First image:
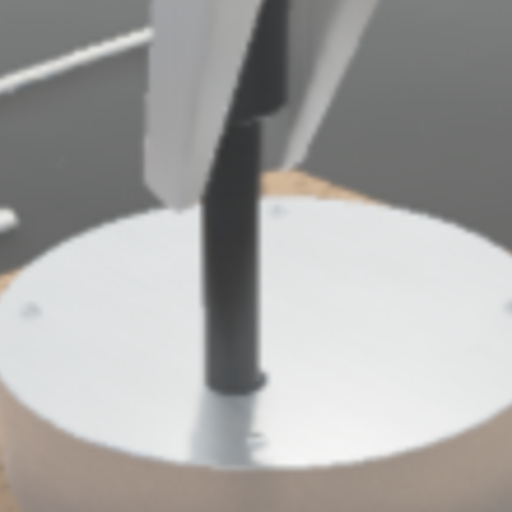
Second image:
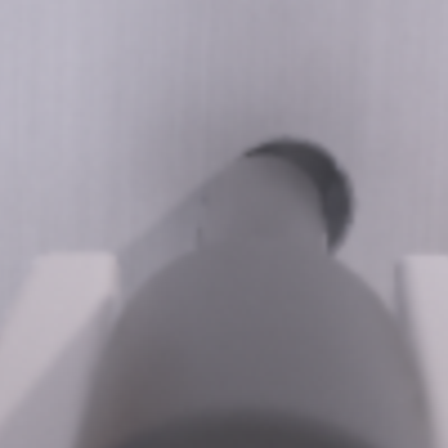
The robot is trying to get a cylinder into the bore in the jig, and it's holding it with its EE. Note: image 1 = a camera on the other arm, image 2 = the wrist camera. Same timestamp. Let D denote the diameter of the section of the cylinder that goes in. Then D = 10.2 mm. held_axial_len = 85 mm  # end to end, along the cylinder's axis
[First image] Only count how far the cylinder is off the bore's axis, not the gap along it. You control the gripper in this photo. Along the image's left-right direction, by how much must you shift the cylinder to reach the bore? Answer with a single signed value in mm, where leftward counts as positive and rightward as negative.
-1.0 mm

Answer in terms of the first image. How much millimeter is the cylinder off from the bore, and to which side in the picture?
1.0 mm to the left

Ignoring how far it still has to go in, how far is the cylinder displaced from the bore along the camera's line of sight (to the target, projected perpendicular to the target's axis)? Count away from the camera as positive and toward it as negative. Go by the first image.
-1.6 mm

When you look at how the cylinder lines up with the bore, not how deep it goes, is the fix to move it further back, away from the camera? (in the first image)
Yes

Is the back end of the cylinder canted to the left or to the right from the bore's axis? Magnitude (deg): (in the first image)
right, 1°

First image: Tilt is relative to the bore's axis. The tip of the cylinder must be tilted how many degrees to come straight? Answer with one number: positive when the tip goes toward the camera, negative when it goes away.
+2°

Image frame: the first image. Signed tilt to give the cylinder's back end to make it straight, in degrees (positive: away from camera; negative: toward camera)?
+2°
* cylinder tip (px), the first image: (231, 380)
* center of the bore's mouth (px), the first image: (236, 378)
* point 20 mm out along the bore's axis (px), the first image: (234, 276)
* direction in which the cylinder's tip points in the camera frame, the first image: [0.02, 0.80, 0.60]
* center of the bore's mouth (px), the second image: (284, 206)
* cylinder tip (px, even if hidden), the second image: (262, 212)
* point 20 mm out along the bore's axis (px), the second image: (287, 248)
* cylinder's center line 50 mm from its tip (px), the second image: (255, 380)
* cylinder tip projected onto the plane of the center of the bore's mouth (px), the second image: (262, 211)
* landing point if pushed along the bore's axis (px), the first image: (231, 383)
